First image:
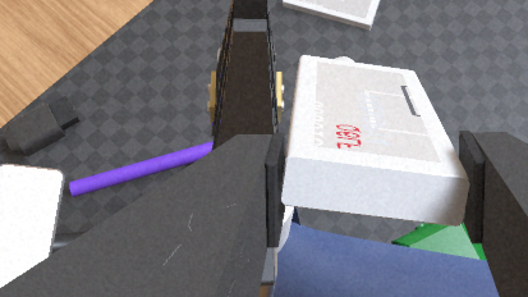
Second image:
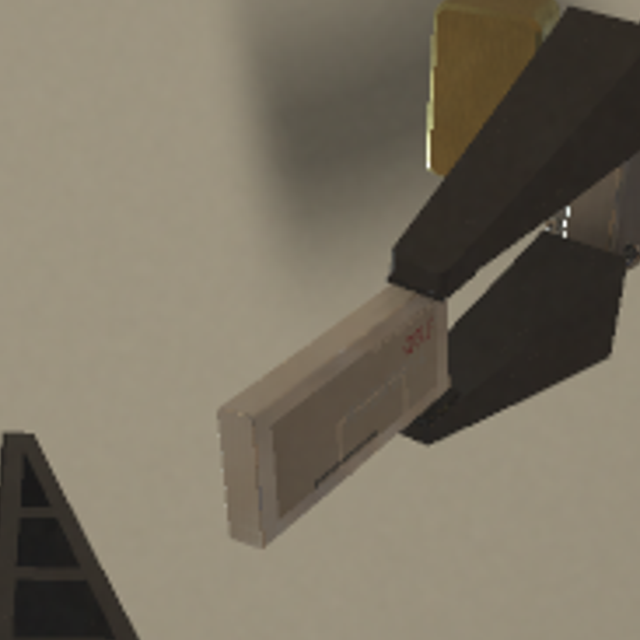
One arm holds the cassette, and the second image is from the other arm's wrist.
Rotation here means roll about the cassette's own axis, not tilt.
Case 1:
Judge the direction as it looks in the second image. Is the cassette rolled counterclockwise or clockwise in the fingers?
Counterclockwise
